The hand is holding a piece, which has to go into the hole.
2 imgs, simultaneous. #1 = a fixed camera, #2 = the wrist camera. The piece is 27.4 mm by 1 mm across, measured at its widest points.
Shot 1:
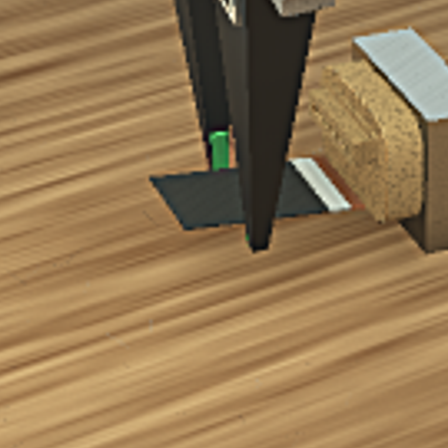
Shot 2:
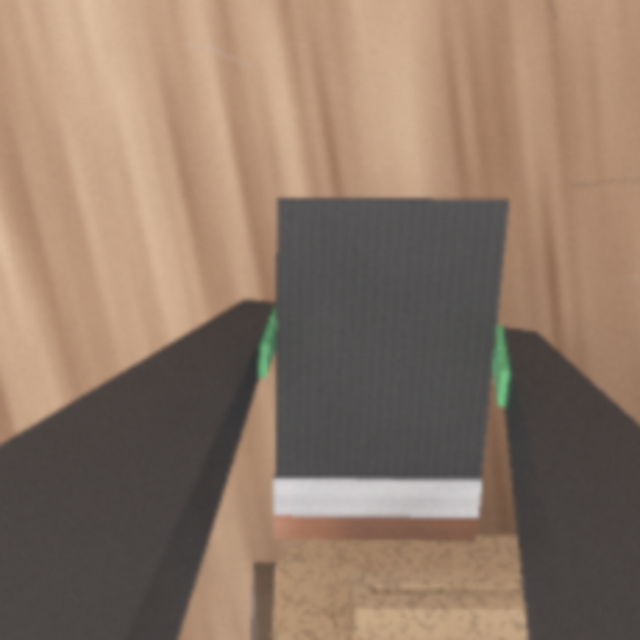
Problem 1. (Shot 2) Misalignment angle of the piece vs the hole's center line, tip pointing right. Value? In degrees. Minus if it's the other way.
1

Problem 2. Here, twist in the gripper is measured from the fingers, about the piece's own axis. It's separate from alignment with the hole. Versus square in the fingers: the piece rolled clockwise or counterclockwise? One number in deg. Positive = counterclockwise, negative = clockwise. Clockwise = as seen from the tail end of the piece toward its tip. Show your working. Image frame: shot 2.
Across its tip, its midline runs from (275, 536) to (474, 538)
Square in the fingers, that would run from (276, 527) to (475, 547)
So it's rolled about 8° counterclockwise
=> 8

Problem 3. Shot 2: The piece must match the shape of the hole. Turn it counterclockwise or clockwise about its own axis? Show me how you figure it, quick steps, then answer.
Across its tip, its midline runs from (275, 536) to (474, 538)
Matched to the hole, that would run from (275, 539) to (473, 534)
So it's rolled about 3° clockwise
=> Counterclockwise

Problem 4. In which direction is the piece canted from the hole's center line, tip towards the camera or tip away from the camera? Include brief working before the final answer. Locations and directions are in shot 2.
If it were straight, the piece would be seen about 55° from end-on
It's seen about 50° from end-on
Its tail end leans 55 - 50 = 5° towards the camera, so its tip points away from the camera
=> Away

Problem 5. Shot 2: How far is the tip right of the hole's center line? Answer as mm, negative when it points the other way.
-14.8

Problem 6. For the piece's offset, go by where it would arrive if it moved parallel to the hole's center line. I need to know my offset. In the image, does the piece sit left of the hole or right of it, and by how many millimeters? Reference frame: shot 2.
Left of it, 14.8 mm

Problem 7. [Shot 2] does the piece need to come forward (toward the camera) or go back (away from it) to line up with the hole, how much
forward, 6.5 mm

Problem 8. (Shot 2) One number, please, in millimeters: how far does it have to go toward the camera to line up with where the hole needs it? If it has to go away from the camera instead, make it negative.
+6.5 mm
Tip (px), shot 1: (344, 181)
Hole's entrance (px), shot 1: (330, 128)
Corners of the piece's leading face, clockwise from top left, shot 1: (324, 155), (364, 204), (364, 208), (324, 159)
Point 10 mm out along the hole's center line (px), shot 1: (296, 134)
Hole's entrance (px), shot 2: (482, 590)
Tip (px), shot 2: (374, 537)
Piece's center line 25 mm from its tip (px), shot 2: (382, 382)
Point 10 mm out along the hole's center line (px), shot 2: (490, 525)
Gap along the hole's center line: 1.2 mm
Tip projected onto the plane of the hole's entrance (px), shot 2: (374, 544)
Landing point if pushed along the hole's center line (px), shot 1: (348, 180)
